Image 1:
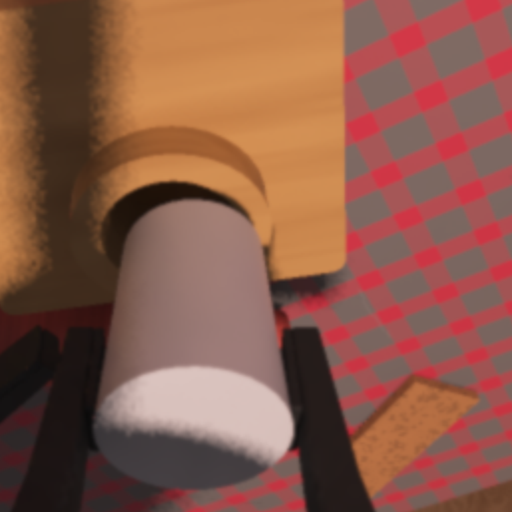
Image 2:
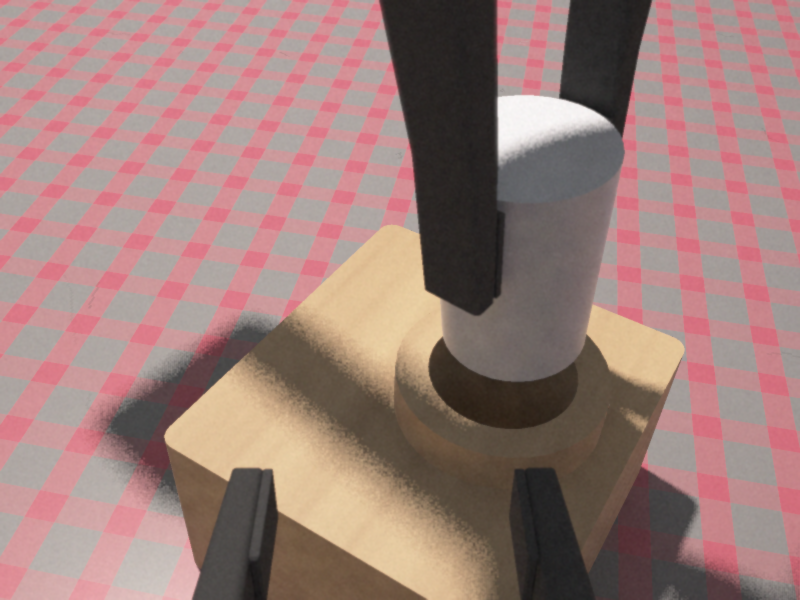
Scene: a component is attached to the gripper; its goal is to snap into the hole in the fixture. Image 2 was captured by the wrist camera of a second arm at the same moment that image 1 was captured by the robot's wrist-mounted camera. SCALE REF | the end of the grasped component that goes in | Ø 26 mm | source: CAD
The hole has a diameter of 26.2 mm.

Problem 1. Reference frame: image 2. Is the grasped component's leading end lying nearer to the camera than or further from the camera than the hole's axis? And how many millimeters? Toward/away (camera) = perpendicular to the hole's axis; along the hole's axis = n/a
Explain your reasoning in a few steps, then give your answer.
Image 2: leading end at (513, 327), hole at (503, 370)
Image 1: leading end at (193, 255), hole at (171, 235)
Let g be the gap along the axis, d the offset away from image 2's camera, and s the offset to the right in image 2
s ≈ 0.5 mm
In image 2 it looks 7.5 mm out along the axis: 0.69 g + 0.72 d = 7.5
In image 1 it looks 3.7 mm out along the axis: 0.68 g - 0.32 d + 0.66 s = 3.7
Solving: g = 6.8 mm, d = 3.9 mm
Answer: further, 3.9 mm
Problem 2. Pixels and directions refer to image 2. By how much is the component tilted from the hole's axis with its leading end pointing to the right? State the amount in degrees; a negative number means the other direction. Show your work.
Leading end at (513, 327)
30 mm back along its center line: (523, 185)
If it were straight, that would be at (538, 183)
The difference has a component of 15.0 px to the left
At about 6.8 px/mm, that's 15.0 / 6.8 = 2.2 mm
Its tail end leans asin(2.2 / 30) = 4° that way, so its leading end points to the right
Answer: 4
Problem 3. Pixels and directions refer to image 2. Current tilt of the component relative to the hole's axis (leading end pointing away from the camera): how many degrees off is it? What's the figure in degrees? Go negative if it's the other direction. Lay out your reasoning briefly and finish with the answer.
If it were straight, the component would be seen about 46° from end-on
It's seen about 45° from end-on
Its tail end leans 46 - 45 = 1° nearer to the camera, so its leading end points further from the camera
Answer: 1
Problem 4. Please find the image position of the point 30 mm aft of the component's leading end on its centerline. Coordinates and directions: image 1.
(193, 391)
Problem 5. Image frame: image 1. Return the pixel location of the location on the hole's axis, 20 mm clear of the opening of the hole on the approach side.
(175, 317)
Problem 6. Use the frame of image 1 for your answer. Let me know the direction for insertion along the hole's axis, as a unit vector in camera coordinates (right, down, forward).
[-0.06, -0.62, 0.78]
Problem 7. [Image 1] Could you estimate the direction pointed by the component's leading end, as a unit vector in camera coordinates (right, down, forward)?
[0.00, -0.58, 0.81]
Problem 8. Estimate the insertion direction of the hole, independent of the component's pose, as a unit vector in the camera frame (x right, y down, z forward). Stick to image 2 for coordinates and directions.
[-0.03, 0.74, 0.68]
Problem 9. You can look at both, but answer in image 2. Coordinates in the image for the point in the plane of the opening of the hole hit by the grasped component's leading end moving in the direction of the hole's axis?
(508, 354)
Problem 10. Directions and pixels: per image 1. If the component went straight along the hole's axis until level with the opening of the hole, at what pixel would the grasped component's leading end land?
(191, 229)
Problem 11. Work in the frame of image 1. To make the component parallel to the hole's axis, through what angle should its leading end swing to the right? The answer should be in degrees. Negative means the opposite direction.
-3
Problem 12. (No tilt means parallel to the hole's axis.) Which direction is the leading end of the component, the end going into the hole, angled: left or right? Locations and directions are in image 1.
right
